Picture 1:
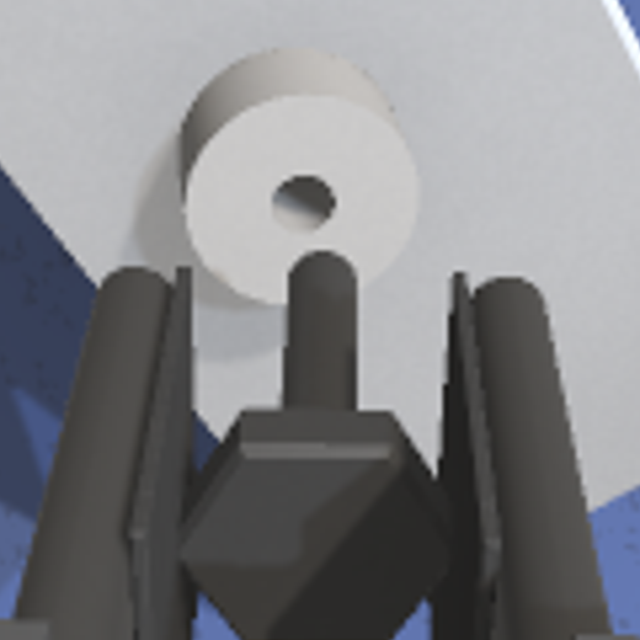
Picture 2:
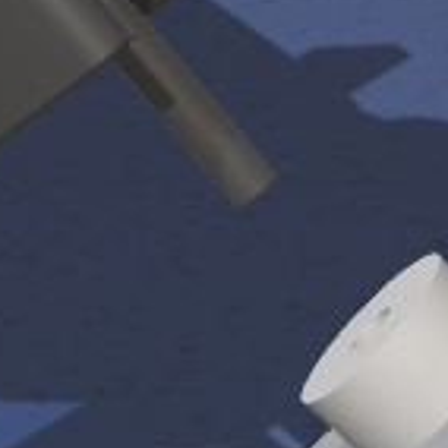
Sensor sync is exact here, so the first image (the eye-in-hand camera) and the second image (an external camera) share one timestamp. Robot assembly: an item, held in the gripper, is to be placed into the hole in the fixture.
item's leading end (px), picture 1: (322, 281)
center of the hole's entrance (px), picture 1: (303, 204)
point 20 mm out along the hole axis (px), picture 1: (341, 348)
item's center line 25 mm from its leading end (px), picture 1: (316, 511)
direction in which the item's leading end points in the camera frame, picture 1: [0.01, -0.54, 0.84]
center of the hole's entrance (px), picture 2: (370, 328)
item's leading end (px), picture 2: (257, 191)
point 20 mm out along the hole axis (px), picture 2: (201, 174)
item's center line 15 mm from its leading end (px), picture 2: (143, 57)
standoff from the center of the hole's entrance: 16 mm
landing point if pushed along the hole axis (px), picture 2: (389, 312)
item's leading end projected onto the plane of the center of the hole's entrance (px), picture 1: (294, 173)
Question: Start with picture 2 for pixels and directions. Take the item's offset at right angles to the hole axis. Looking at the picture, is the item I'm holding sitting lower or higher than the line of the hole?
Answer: higher
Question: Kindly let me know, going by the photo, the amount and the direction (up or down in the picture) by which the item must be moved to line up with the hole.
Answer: Down, 2 mm
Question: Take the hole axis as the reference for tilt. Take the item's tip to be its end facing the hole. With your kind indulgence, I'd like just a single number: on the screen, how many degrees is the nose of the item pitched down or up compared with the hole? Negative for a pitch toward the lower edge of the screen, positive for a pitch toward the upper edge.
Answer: -7°
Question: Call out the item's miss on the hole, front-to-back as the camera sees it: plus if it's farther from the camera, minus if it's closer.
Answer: -2 mm
